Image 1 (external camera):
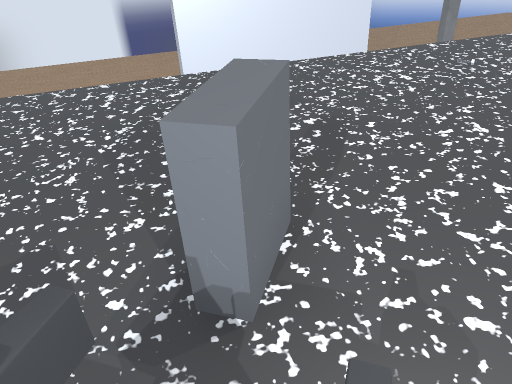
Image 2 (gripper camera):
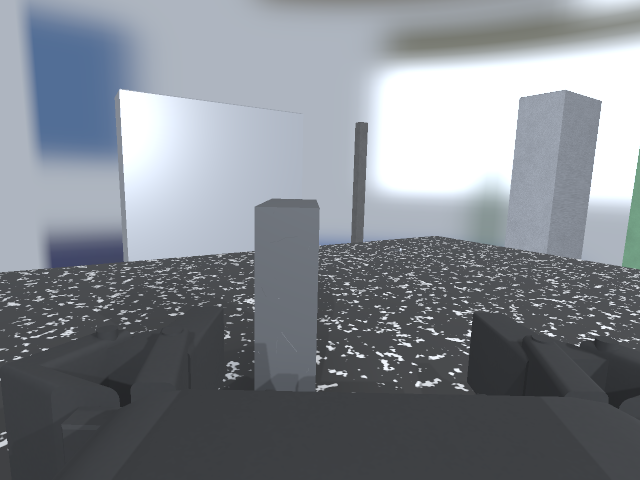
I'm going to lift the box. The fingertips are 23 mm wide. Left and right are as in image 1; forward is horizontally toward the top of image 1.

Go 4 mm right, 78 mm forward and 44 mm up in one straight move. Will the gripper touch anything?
No
